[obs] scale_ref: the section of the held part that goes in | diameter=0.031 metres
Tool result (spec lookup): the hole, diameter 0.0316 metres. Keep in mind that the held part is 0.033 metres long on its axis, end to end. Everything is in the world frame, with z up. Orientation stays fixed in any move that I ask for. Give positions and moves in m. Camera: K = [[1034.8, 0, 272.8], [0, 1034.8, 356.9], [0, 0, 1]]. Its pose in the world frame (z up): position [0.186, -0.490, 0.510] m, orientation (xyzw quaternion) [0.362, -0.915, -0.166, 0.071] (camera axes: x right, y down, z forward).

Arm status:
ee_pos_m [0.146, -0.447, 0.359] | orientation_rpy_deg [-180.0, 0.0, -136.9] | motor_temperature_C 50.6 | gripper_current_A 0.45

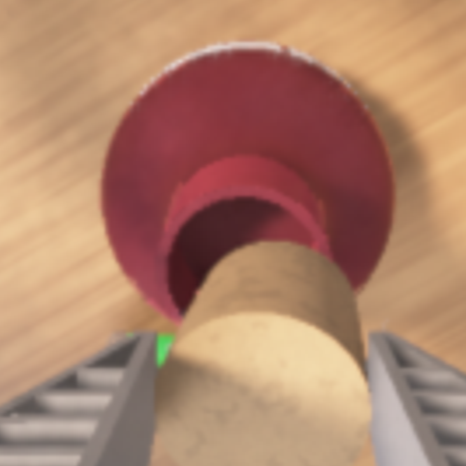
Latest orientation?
[-180.0, 0.0, -136.9]
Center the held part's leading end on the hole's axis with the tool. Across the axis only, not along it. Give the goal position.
[0.150, -0.442, 0.359]
